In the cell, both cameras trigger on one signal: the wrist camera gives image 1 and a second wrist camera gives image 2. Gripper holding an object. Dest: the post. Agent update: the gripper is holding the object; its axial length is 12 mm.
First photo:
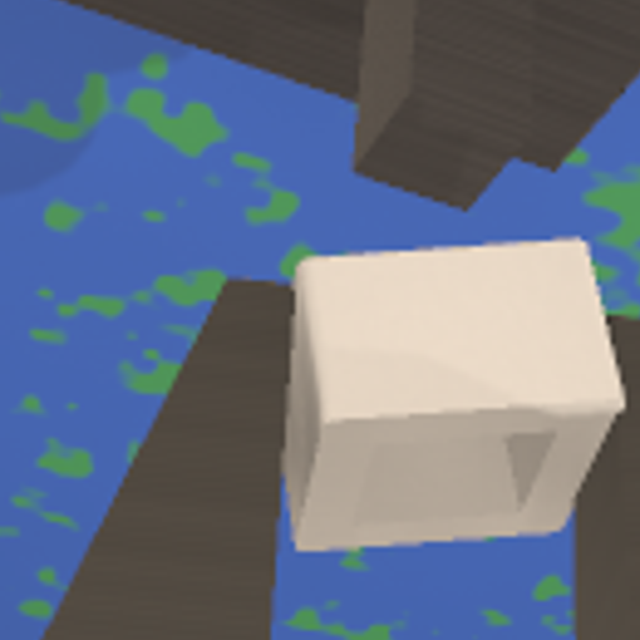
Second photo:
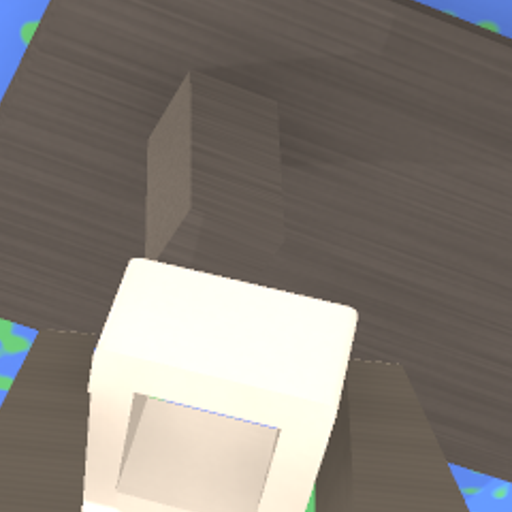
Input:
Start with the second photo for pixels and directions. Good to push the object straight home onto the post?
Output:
No. Swing the object's back end 12 deg right and 7 deg farther from the camera, pivoting on its leading end. Turn it 18 deg clockwise, as seen from its back end. Shift the object 1 mm farther from the camera. Then guide it straight on.
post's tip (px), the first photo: [439, 154]
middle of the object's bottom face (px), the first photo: [420, 323]
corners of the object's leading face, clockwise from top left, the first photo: [296, 255], [589, 234], [528, 382], [271, 402]
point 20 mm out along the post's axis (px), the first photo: [427, 378]
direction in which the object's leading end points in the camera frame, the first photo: [-0.09, -0.89, 0.45]
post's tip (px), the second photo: [213, 259]
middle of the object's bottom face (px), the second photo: [223, 364]
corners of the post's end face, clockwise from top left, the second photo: [190, 207], [285, 240], [235, 307], [144, 277]
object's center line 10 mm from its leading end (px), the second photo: [200, 442]
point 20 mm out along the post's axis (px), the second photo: [216, 422]
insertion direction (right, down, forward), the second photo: [0.10, -0.79, 0.60]
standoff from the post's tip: 14 mm
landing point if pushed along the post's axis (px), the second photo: [221, 249]
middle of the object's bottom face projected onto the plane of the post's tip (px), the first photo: [429, 165]
